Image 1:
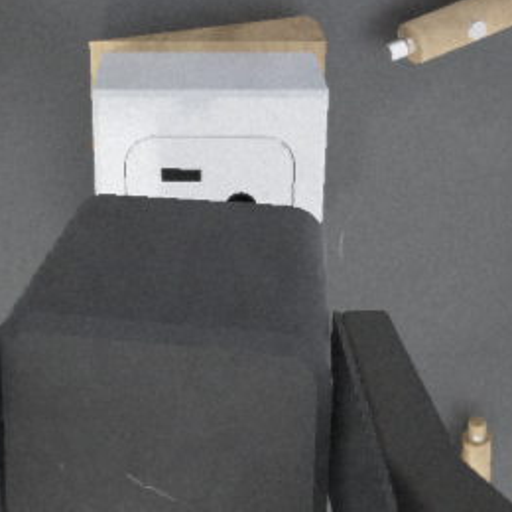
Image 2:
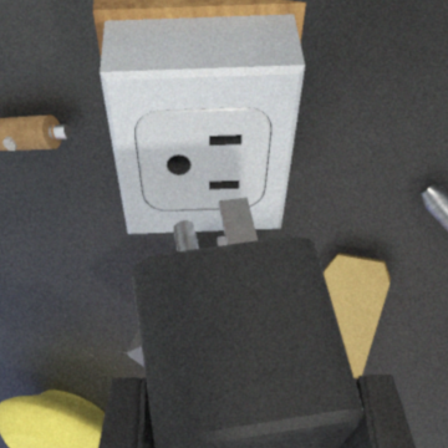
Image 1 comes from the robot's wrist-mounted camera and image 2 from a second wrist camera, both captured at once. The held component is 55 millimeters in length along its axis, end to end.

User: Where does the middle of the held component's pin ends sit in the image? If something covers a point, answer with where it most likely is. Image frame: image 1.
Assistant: (207, 243)
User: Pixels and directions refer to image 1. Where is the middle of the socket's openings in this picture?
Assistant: (209, 206)
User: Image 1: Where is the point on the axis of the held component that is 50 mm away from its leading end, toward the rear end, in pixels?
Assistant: (161, 425)
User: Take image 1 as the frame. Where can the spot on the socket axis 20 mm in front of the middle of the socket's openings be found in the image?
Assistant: (212, 267)
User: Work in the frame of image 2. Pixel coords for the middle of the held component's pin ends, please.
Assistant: (208, 222)
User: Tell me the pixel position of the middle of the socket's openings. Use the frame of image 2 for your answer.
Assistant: (203, 164)
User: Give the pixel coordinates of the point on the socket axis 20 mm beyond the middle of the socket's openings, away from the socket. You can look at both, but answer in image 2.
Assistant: (206, 225)
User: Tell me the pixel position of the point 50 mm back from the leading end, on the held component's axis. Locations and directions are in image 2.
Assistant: (252, 429)
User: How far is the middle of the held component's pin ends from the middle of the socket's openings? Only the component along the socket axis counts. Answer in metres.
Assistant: 0.0167 m
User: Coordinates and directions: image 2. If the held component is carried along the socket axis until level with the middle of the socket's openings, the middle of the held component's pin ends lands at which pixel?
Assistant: (206, 172)
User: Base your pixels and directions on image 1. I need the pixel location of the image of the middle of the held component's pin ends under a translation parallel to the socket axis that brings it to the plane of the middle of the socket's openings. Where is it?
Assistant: (205, 194)
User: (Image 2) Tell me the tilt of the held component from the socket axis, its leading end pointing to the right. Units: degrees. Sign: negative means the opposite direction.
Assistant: -7
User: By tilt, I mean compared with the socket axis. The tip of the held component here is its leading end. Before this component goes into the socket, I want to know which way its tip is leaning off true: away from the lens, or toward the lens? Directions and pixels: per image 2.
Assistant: Toward the lens
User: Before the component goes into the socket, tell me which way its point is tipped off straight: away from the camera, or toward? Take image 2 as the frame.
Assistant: Toward
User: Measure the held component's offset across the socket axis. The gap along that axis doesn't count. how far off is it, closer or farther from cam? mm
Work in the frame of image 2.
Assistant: farther, 2.4 mm
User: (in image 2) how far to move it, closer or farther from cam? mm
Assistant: closer, 2.4 mm
